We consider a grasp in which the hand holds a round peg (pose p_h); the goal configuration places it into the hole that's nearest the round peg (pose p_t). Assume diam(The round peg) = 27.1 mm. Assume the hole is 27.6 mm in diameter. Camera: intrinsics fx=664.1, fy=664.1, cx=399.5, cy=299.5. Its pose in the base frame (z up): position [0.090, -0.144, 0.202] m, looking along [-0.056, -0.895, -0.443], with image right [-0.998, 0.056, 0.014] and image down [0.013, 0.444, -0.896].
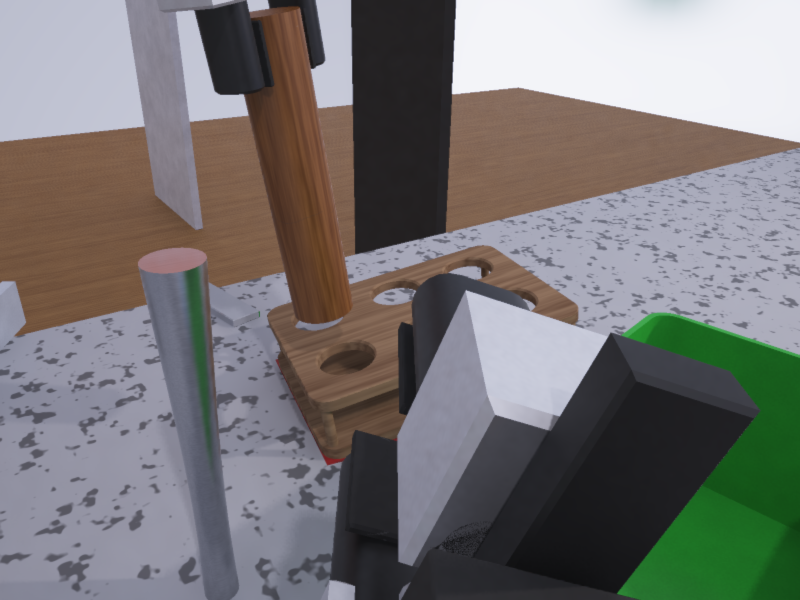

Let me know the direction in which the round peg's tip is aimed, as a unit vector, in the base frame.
[-0.14, -0.05, -0.99]
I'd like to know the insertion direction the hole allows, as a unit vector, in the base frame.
[-0.14, -0.05, -0.99]
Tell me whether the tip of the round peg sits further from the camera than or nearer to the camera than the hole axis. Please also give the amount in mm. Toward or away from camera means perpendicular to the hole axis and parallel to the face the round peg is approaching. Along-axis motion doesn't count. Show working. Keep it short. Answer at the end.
Tip at [323, 308], hole at [345, 356]
Gap along the axis ≈ 27.3 mm
Pushed straight in, it lands at [333, 357]
Its miss has a component of 1.9 px further from the camera
Scale that way ≈ 1.15 px/mm
Offset = 1.9 / 1.15 = 1.7 mm
=> 1.7 mm further
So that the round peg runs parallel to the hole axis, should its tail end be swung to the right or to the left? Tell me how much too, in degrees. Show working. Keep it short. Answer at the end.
Tip at [323, 308]
50 mm back along its center line: [302, 206]
If it were straight, that would be at [302, 206]
The difference has a component of 0.0 px to the left
At about 2.39 px/mm, that's 0.0 / 2.39 = 0.0 mm
Its tail end leans asin(0.0 / 50) = 0° that way
=> 0°
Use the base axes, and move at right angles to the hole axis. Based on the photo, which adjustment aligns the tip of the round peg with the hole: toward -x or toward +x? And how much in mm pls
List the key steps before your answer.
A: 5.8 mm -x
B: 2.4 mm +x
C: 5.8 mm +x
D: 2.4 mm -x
Move to the right ≈ 5.7 mm, along [-0.98, -0.13, 0.14]
Move further from the camera ≈ -1.6 mm, along [0.13, -0.99, 0.03]
x: 5.7 × -0.98 + -1.6 × 0.13 = -5.8 mm
=> A
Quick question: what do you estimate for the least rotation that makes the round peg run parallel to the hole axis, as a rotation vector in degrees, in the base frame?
[0, 0, 0]
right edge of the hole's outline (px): [374, 350]
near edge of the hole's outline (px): [349, 372]
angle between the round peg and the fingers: 0°
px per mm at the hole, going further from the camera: 1.2
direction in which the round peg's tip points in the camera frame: [0.12, 0.86, 0.49]
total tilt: 0°
